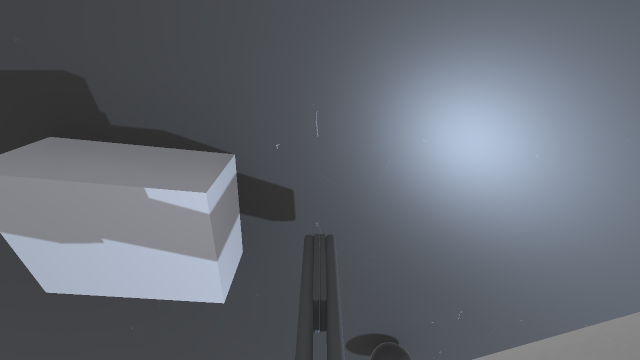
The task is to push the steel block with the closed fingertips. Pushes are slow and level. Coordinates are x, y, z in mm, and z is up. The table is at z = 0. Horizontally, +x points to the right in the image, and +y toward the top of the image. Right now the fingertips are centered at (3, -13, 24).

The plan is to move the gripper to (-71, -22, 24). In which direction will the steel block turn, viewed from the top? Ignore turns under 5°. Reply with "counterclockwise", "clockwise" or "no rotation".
clockwise
